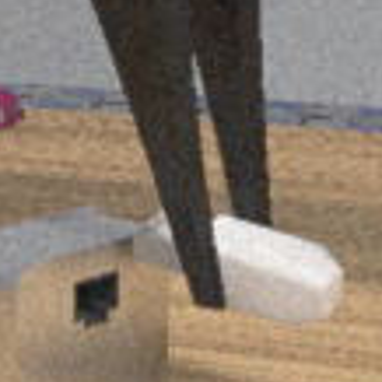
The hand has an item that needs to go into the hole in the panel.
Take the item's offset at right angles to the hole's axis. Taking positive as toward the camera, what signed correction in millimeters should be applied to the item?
+10 mm

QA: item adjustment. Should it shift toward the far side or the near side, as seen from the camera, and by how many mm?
Near side, 10 mm

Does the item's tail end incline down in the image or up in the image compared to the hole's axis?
Down

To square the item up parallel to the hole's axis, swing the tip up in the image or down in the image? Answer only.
Down

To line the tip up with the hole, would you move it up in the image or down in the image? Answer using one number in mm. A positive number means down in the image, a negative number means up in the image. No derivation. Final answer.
16

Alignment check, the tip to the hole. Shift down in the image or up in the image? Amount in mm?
Down, 16 mm

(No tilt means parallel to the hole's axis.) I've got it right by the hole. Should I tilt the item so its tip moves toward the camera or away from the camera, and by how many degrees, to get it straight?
Tip away from the camera, 11°

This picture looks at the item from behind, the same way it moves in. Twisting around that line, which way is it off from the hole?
Counterclockwise.
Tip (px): x=147, y=234
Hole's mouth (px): x=96, y=295
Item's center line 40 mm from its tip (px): x=310, y=287
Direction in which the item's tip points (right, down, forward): [-0.85, -0.32, 0.42]
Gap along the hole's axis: 1 mm
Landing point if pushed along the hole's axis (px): x=143, y=233
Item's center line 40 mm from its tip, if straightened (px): x=297, y=271
